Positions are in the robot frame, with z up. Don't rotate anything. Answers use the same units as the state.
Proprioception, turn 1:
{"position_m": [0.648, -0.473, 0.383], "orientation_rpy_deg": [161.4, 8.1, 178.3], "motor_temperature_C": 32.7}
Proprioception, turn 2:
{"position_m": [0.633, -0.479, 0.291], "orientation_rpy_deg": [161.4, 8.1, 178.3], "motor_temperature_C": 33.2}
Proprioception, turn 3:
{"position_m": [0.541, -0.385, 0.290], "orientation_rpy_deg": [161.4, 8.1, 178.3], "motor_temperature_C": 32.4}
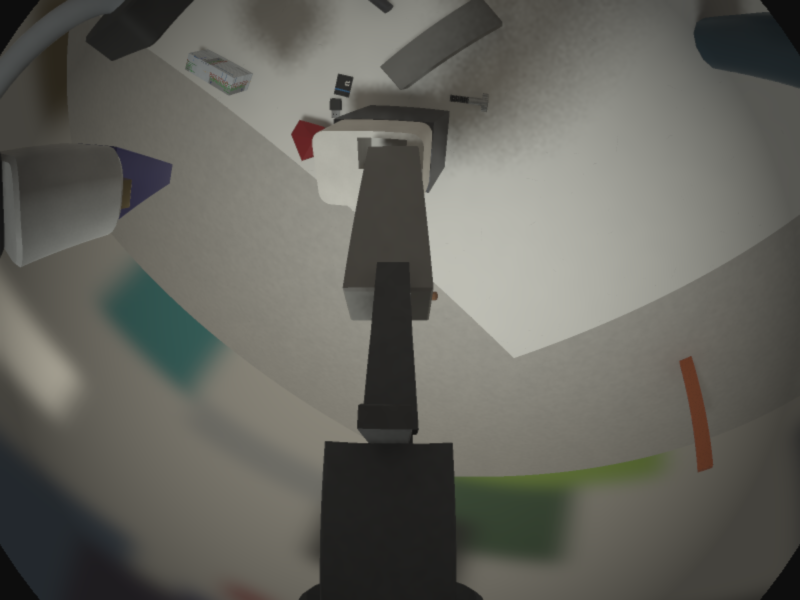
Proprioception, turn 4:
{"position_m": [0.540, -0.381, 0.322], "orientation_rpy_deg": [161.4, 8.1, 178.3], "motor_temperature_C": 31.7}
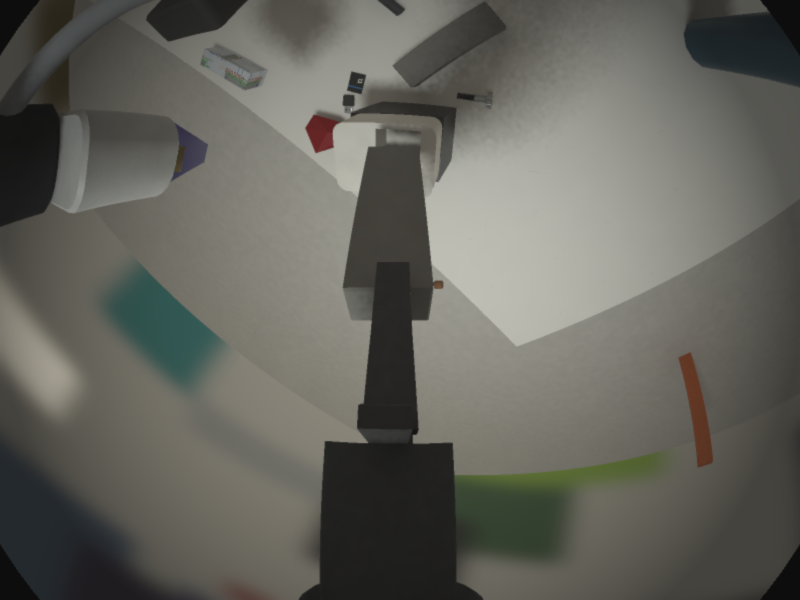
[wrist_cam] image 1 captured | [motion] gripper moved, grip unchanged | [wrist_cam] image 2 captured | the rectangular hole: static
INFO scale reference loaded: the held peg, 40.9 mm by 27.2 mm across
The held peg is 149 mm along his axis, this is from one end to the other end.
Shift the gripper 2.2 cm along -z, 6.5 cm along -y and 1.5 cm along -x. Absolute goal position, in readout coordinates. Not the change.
[0.525, -0.446, 0.300]
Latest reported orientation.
[161.4, 8.1, 178.3]
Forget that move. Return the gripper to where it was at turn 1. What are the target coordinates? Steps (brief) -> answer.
Now at [0.540, -0.381, 0.322]
Move by [0.108, -0.092, 0.061]
x: 0.540 + 0.108 = 0.648
y: -0.381 - 0.092 = -0.473
z: 0.322 + 0.061 = 0.383
So: [0.648, -0.473, 0.383]
